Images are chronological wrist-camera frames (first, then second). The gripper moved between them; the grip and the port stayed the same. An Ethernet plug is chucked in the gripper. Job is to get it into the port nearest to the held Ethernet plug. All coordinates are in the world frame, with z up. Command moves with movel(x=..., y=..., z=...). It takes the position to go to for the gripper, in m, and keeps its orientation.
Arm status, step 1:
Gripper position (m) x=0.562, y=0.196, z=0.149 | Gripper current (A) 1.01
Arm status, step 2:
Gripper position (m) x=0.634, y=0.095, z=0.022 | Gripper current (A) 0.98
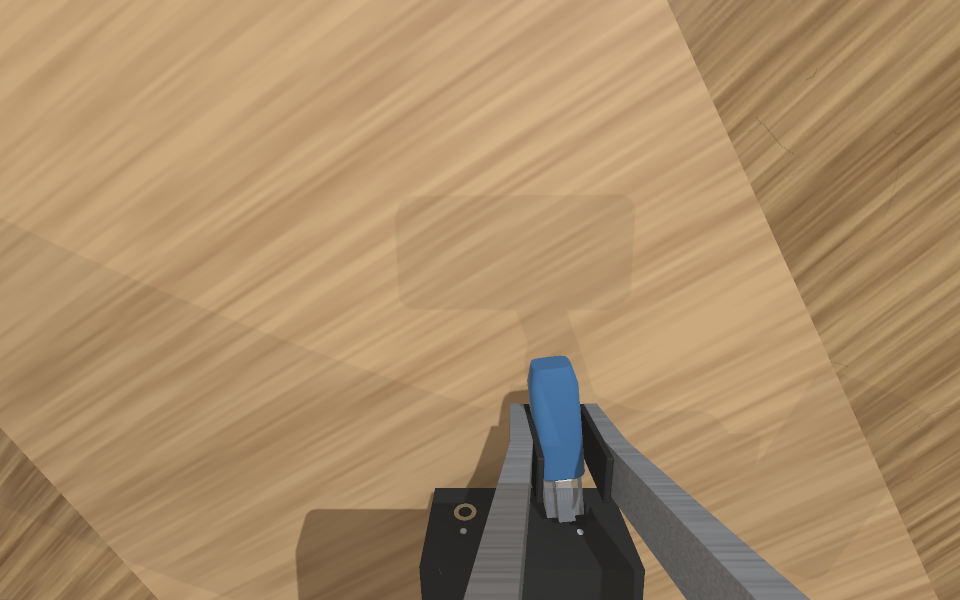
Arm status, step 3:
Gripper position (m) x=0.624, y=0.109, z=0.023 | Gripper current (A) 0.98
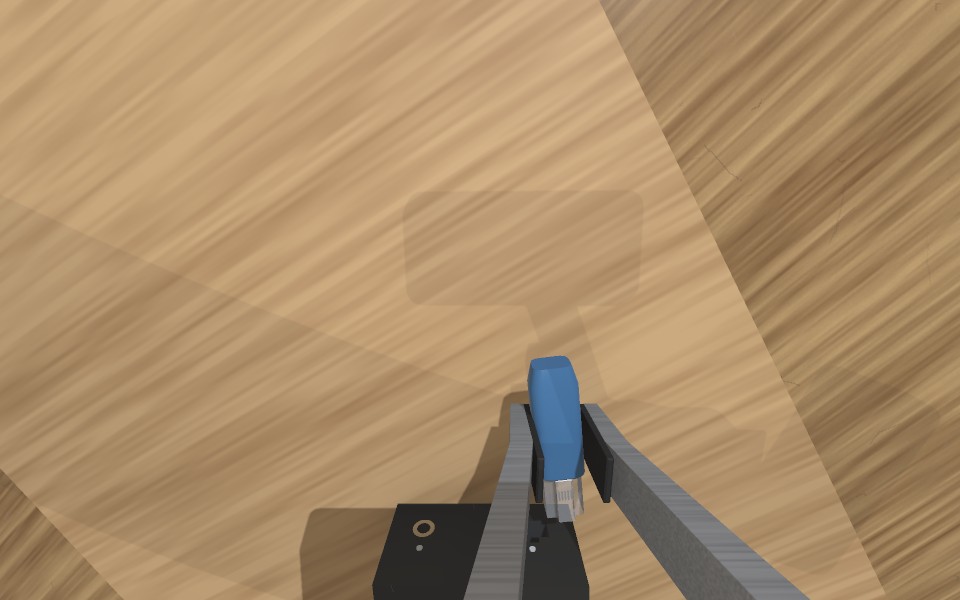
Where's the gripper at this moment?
x=0.624, y=0.109, z=0.023
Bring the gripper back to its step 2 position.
movel(x=0.634, y=0.095, z=0.022)
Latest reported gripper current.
0.98 A
